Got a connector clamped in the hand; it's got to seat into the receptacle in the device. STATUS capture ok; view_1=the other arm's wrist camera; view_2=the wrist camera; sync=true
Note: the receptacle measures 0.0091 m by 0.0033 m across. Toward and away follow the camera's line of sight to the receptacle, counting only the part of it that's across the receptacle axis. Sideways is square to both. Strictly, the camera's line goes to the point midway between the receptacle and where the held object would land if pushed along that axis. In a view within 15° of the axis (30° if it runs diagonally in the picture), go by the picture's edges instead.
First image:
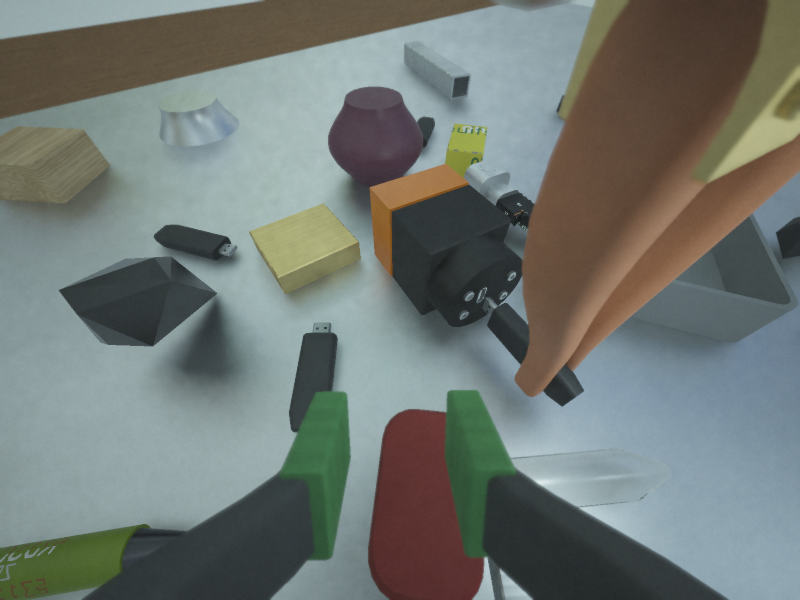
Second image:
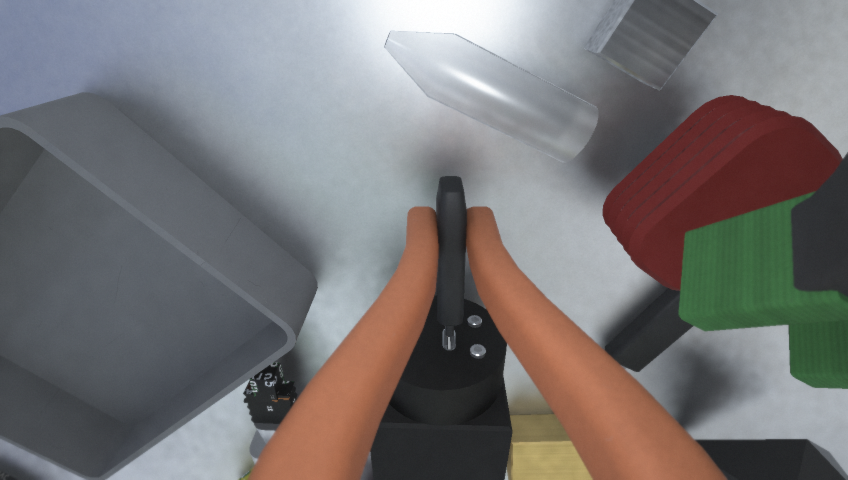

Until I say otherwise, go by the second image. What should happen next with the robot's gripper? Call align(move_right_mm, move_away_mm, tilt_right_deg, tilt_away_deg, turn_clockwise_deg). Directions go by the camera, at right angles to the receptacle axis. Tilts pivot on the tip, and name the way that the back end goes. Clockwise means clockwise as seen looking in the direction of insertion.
align(0.1, -1.4, 1, -2, 2)
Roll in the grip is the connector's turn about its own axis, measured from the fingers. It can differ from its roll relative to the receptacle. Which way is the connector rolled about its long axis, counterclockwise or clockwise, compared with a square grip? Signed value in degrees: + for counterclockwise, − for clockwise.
0
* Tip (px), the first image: (485, 302)
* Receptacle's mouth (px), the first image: (481, 295)
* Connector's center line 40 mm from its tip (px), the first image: (556, 380)
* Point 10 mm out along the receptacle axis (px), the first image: (496, 312)
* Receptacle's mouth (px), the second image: (449, 338)
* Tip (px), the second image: (449, 328)
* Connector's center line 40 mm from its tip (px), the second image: (450, 211)
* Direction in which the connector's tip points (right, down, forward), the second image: [0.02, 0.88, 0.48]
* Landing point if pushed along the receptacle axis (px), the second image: (448, 335)
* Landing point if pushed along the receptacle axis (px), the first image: (480, 297)
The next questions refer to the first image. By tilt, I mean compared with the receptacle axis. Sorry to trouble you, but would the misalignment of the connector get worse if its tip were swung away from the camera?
No
